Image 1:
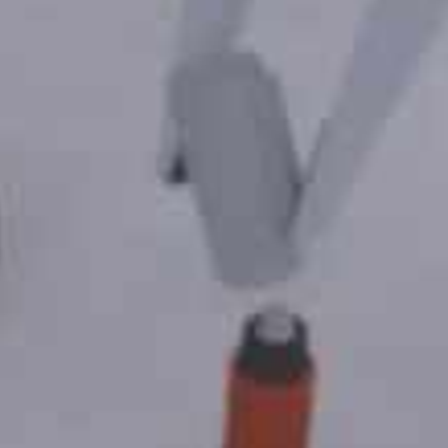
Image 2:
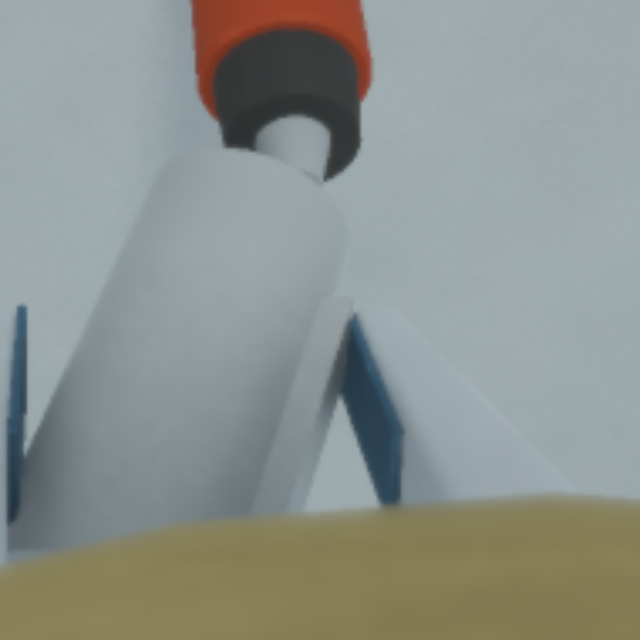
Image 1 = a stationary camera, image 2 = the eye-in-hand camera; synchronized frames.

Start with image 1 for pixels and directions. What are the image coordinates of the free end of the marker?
[277, 308]

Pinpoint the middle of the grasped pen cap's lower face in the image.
[262, 267]

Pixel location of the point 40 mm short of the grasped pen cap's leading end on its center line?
[215, 77]

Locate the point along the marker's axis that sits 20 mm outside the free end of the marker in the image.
[284, 225]

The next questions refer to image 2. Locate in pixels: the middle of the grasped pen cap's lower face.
[247, 224]

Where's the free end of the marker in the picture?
[298, 186]

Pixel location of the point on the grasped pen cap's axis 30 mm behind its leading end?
[138, 503]

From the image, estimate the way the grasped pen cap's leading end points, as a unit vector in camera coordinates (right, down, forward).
[0.34, -0.64, 0.69]

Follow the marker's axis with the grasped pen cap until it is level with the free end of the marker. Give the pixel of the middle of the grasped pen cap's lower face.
[242, 171]

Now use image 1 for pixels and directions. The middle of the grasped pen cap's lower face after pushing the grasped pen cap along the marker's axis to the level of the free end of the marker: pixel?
[260, 293]

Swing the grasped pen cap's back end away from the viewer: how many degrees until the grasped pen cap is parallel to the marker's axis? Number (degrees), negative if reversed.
-11

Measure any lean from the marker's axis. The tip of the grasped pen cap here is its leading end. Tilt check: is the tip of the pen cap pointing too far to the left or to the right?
right

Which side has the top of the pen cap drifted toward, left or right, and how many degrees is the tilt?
Left, 16°

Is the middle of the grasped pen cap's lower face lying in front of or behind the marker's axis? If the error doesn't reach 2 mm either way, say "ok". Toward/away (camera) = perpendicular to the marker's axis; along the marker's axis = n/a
behind

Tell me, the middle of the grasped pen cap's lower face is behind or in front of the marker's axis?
behind

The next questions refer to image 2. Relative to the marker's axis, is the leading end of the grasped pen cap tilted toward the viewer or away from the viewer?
away

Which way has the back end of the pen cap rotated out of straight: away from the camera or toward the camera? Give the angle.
Toward the camera, 4°
